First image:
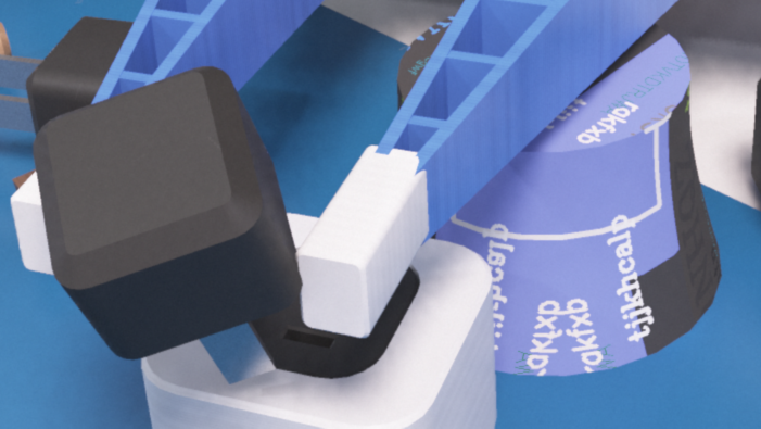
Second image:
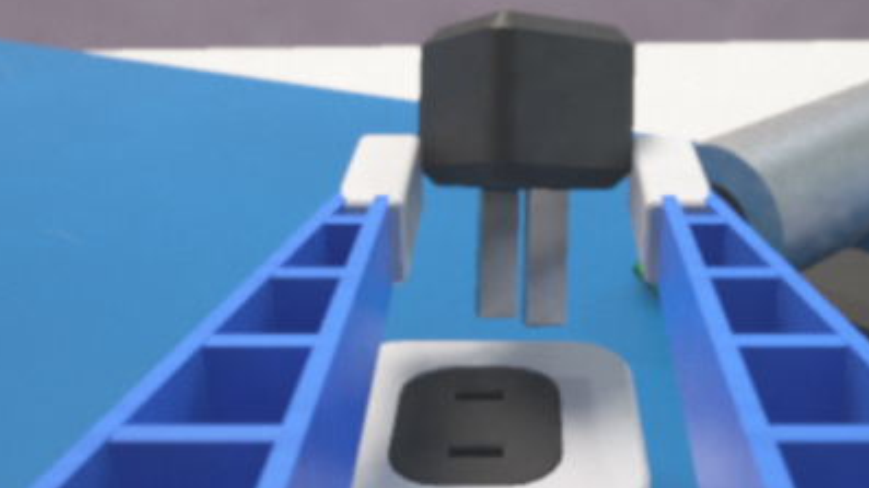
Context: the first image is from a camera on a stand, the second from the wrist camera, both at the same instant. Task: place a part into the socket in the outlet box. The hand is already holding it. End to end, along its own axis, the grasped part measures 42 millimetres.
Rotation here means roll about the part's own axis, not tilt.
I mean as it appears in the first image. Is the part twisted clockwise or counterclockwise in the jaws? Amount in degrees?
32° counterclockwise
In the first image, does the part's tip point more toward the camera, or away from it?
away
